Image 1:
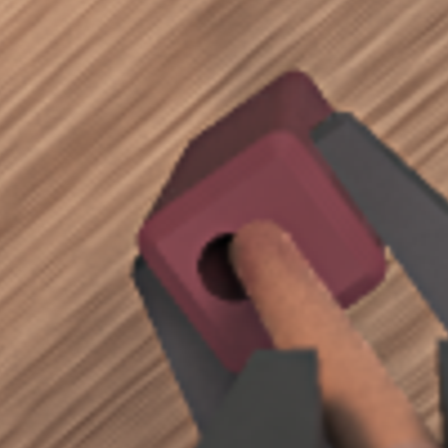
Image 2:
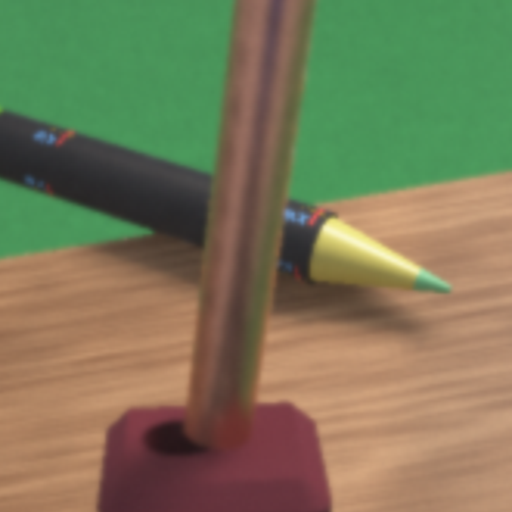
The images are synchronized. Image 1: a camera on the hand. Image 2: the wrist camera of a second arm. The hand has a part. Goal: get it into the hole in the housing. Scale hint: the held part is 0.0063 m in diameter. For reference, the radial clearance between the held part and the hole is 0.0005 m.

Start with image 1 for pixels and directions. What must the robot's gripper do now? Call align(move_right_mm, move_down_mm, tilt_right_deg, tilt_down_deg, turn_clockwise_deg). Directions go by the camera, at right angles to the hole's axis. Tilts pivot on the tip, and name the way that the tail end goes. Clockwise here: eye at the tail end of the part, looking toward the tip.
align(-2.8, 1.8, -10, 0, 0)

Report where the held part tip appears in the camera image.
(260, 251)

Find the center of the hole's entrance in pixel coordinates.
(233, 267)

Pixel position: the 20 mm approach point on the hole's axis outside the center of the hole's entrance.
(220, 316)

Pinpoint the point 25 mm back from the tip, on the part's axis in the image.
(297, 309)

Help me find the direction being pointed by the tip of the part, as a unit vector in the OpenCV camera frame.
[-0.14, -0.13, 0.98]

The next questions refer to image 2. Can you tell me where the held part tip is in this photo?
(217, 430)

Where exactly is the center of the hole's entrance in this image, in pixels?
(181, 437)

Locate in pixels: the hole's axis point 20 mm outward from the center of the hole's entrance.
(170, 229)

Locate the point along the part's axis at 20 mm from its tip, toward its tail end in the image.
(244, 229)

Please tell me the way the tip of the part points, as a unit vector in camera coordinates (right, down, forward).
[-0.08, 0.88, 0.47]

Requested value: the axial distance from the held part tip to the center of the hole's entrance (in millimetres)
1

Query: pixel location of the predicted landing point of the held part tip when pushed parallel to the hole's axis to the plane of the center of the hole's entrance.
(217, 436)

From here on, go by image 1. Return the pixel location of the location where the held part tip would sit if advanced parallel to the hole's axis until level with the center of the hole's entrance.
(261, 249)

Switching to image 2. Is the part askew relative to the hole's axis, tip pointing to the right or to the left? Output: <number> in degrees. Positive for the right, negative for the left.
-8

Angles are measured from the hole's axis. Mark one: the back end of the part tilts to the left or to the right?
right
